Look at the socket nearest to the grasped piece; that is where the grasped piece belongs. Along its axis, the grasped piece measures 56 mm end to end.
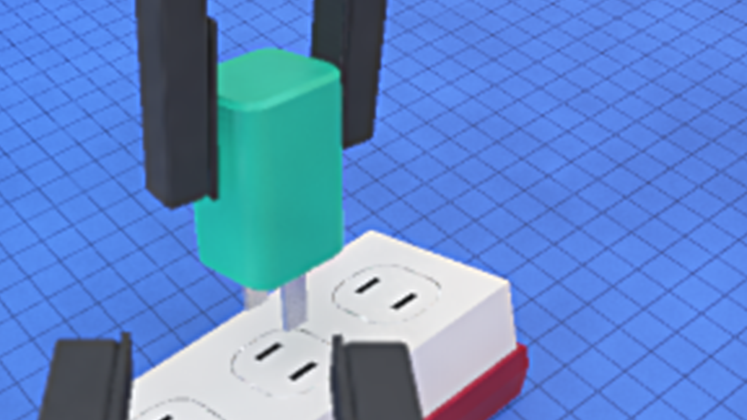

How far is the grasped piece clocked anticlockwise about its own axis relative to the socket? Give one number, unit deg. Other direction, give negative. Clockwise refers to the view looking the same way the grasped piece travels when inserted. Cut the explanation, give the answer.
+4
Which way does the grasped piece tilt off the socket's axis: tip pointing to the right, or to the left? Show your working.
Tip at [275, 315]
50 mm back along its center line: [261, 105]
If it were straight, that would be at [219, 111]
The difference has a component of 42.5 px to the right
At about 5.08 px/mm, that's 42.5 / 5.08 = 8.4 mm
Its rear end leans asin(8.4 / 50) = 10° that way, so its tip points to the left
Answer: Left
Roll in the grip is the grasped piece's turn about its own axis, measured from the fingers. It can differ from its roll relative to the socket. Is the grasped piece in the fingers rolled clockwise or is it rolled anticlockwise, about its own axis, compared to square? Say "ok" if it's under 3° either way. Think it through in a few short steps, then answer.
Across its tip, its midline runs from [265, 321] to [285, 310]
Square in the fingers, that would run from [264, 320] to [287, 310]
So it's rolled about 8° anticlockwise
Answer: Anticlockwise
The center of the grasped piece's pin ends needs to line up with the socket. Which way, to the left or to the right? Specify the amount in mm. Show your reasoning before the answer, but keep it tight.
Tip at [275, 315], socket at [285, 361]
Gap along the axis ≈ 11.3 mm
Pushed straight in, it lands at [286, 355]
Its miss has a component of 2.8 px to the right
Scale that way ≈ 4.37 px/mm
Offset = 2.8 / 4.37 = 0.6 mm
Answer: Left, 0.6 mm
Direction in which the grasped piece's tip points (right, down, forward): [0.08, 0.83, 0.55]
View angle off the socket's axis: 54°
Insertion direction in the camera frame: [0.25, 0.81, 0.53]
